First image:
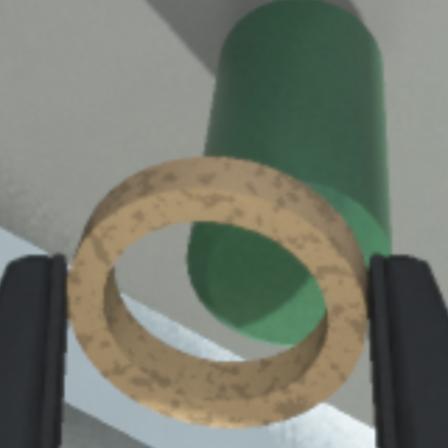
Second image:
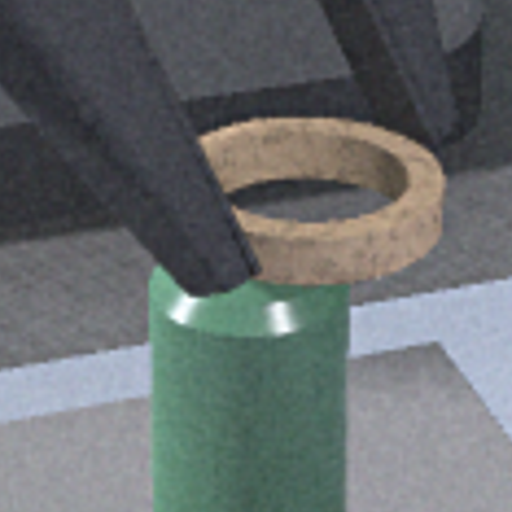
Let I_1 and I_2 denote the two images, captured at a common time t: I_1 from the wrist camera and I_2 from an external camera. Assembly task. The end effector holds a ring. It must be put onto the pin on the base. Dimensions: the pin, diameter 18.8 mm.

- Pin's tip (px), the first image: [288, 279]
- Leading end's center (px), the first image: [221, 276]
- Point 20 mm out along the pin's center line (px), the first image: [278, 446]
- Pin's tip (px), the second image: [249, 265]
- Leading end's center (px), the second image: [306, 222]
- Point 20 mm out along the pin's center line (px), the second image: [248, 74]
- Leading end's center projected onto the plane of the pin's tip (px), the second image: [306, 248]
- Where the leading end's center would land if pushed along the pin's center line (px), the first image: [224, 256]
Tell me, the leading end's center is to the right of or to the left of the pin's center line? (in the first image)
Left
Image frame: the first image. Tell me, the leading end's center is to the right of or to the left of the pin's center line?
Left
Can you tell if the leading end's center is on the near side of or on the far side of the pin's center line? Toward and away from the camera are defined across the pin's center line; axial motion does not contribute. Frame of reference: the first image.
Near side
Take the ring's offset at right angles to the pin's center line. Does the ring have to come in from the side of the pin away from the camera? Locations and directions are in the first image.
No
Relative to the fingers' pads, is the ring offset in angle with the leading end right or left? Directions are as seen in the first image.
Right
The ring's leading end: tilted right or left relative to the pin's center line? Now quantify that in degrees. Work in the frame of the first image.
2.5° right
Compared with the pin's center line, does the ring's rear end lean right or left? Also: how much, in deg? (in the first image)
2.5° left
